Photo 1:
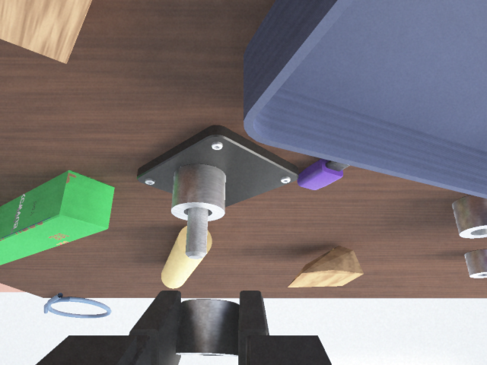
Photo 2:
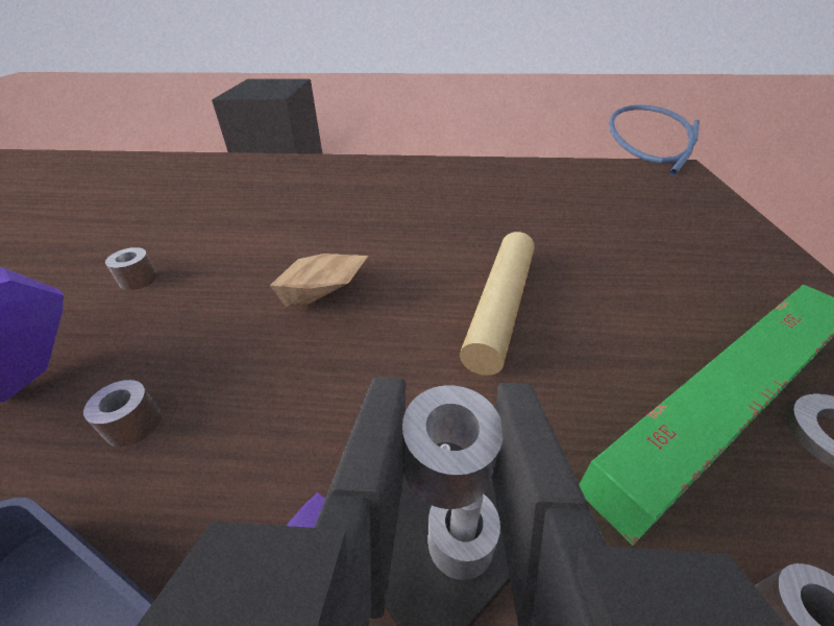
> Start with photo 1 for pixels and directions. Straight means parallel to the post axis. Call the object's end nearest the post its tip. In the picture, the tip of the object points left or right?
right
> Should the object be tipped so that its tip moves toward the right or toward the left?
Its tip should move toward the left.
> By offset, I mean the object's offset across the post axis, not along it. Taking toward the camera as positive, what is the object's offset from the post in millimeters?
2.1 mm
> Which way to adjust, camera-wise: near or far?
Far.
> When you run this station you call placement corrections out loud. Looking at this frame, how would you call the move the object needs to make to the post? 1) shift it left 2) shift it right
1
